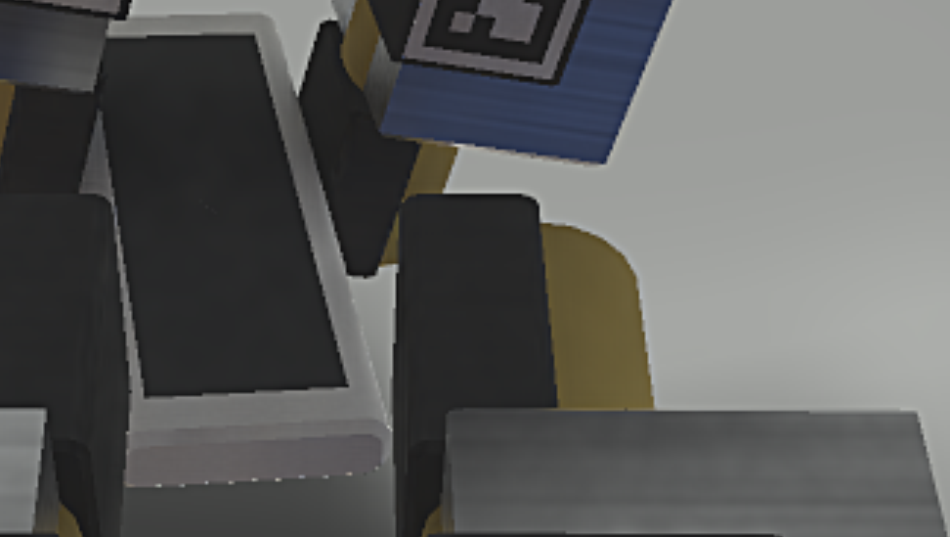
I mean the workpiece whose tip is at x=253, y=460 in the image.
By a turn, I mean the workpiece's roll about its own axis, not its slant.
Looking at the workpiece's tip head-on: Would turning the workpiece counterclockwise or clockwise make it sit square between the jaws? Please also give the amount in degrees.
12° clockwise
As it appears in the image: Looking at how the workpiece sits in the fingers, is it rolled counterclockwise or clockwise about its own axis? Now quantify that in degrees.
12° counterclockwise
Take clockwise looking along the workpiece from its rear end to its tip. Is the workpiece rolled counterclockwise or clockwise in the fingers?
clockwise
